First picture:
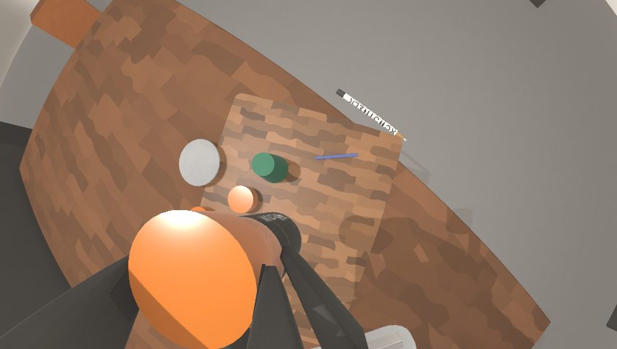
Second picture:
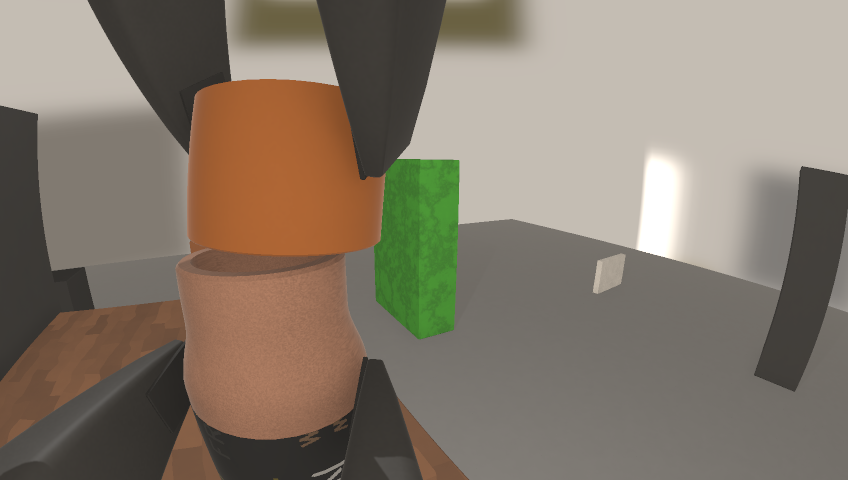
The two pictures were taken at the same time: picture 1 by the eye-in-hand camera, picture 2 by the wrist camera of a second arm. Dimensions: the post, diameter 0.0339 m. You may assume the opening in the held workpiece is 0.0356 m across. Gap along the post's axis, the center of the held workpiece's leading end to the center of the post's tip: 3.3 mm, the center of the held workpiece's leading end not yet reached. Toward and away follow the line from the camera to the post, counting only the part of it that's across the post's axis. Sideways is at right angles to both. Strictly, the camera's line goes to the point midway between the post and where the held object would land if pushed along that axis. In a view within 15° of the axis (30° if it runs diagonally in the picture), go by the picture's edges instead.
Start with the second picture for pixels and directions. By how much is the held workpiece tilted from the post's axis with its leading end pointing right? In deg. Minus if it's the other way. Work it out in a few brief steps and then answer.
Leading end at [284, 233]
20 mm back along its center line: [290, 131]
If it were straight, that would be at [281, 131]
The difference has a component of 8.4 px right
At about 5.06 px/mm, that's 8.4 / 5.06 = 1.7 mm
Its rear end leans asin(1.7 / 20) = 5° that way, so its leading end points left
Final answer: -5

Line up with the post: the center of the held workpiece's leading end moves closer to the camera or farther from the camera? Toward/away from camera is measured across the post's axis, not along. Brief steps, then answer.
The second picture: leading end at [284, 233], post at [259, 253]
The first picture: leading end at [218, 266], post at [215, 275]
Let g be the gap along the axis, d the offset away from the second picture's camera, and s the offset to the right in the second picture
s ≈ 5.2 mm
In the second picture it looks 3.4 mm out along the axis: 0.98 g + 0.2 d - 0.01 s = 3.4
In the first picture it looks -2.1 mm across the axis (down is positive): -0.98 d - 0.2 s = -2.1
Solving: g = 3.3 mm, d = 1.1 mm
Final answer: Closer
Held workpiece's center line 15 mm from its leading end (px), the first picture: [200, 276]
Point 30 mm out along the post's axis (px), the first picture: [168, 302]
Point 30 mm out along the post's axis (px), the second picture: [256, 97]
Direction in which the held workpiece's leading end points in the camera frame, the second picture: [-0.09, 0.98, 0.16]
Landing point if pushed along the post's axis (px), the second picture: [285, 250]
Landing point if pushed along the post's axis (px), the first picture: [222, 264]

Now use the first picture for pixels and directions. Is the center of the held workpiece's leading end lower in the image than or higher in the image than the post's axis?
Higher

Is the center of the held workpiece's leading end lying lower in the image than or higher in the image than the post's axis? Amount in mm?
4.5 mm higher
